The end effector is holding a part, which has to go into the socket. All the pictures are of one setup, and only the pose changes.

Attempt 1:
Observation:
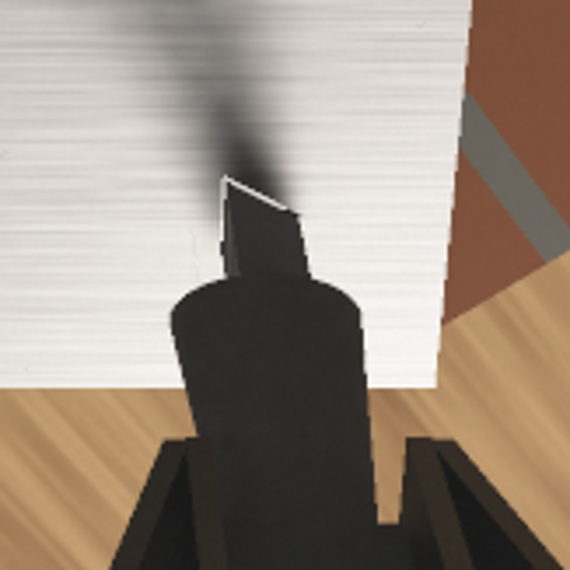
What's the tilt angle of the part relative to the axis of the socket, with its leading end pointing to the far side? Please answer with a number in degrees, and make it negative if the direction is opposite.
0
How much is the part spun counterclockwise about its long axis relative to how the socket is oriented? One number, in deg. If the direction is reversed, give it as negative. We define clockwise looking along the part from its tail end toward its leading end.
0
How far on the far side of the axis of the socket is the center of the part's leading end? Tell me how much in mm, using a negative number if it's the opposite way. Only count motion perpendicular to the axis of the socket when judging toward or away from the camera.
0.0
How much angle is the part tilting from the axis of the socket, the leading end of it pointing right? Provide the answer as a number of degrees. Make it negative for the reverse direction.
0
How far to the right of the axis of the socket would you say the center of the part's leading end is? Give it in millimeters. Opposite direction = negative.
0.0
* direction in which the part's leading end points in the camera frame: [0.00, -0.45, 0.89]

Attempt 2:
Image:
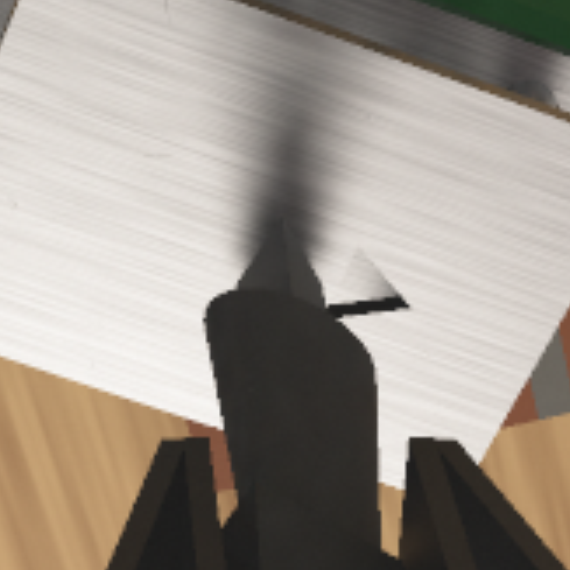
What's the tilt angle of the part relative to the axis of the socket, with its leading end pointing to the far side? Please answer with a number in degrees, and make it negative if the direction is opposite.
5
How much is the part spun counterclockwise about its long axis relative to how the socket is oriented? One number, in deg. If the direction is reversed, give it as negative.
-9
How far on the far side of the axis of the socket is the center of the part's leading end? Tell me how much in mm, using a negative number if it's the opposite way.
-4.7
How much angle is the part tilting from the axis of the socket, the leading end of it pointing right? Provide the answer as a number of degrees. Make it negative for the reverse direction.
1
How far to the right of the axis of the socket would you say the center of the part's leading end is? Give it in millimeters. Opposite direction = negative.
-6.1
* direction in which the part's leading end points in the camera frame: [0.05, -0.36, 0.93]
